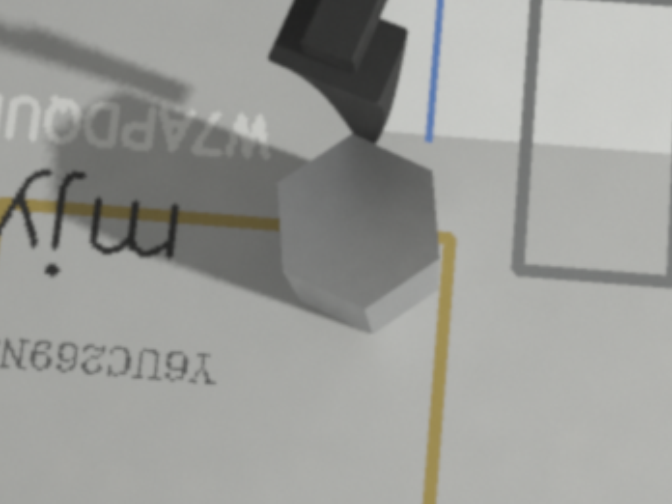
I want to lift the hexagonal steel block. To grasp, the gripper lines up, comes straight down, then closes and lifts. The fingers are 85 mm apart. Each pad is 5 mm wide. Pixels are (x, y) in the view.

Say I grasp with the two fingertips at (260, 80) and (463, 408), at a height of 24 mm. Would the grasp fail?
No
